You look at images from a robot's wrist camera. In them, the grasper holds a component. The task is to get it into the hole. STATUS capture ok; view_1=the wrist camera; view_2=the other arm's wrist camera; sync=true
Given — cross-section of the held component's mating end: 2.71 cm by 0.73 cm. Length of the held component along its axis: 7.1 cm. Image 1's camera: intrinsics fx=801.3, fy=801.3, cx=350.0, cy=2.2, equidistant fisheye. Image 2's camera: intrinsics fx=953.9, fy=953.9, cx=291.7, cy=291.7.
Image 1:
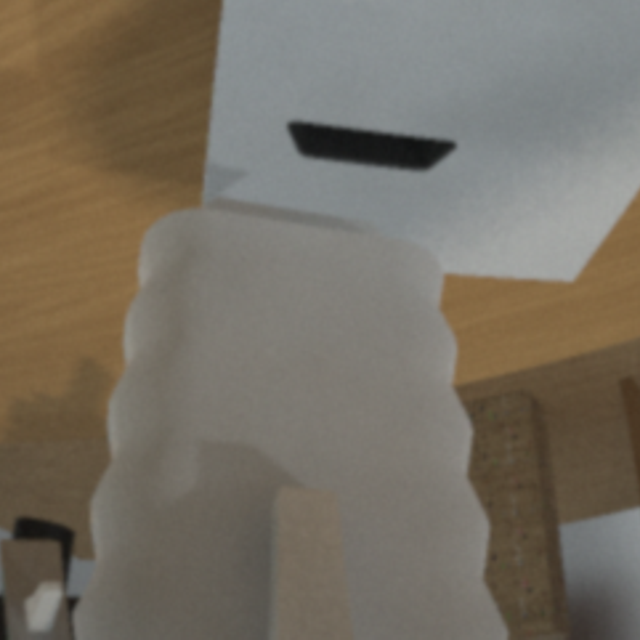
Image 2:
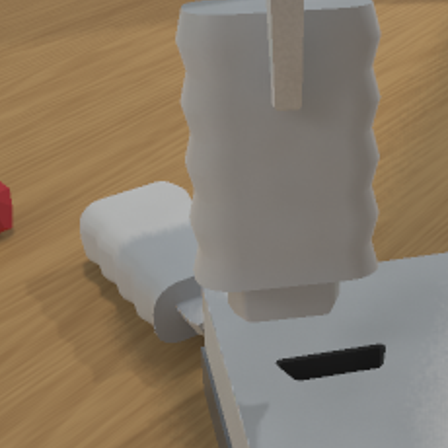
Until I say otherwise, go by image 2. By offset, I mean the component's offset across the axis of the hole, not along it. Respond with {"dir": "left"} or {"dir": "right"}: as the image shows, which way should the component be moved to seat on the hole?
{"dir": "right"}

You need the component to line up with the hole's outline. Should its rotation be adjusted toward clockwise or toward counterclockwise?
It should be adjusted toward counterclockwise.

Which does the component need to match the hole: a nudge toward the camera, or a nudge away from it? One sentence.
It needs a nudge away from the camera.

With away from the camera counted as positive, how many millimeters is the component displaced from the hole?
-3.0 mm

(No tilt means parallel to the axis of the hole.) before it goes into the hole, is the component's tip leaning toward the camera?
yes

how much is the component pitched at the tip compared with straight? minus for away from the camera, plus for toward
+12°

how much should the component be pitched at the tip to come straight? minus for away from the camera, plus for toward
-12°

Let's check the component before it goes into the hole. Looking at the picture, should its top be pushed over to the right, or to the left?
Right

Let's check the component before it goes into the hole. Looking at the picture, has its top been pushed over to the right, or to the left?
Left

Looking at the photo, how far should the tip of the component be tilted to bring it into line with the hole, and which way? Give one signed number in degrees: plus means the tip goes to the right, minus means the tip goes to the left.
-3°
